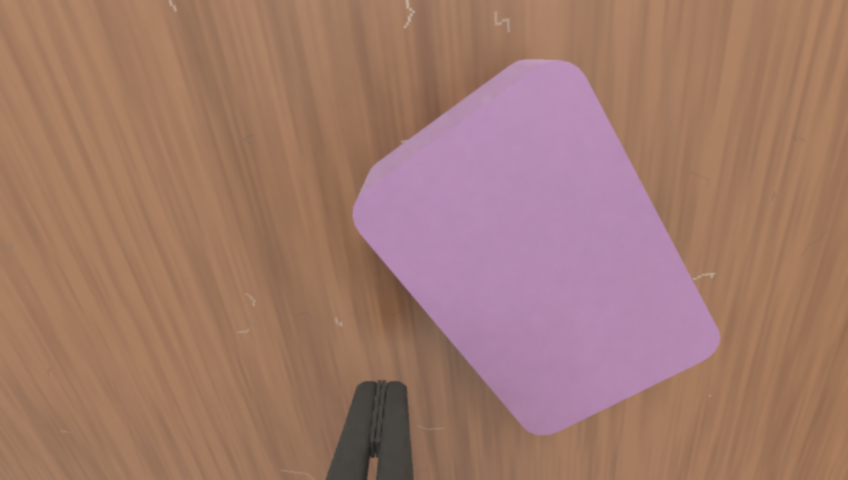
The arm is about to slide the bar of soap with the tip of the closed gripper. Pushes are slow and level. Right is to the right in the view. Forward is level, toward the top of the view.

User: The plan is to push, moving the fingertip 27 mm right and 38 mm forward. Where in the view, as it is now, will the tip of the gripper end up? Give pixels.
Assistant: (492, 256)

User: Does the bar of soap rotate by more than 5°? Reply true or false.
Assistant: true

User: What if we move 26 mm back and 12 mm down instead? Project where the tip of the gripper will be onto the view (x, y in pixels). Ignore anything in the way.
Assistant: (389, 423)
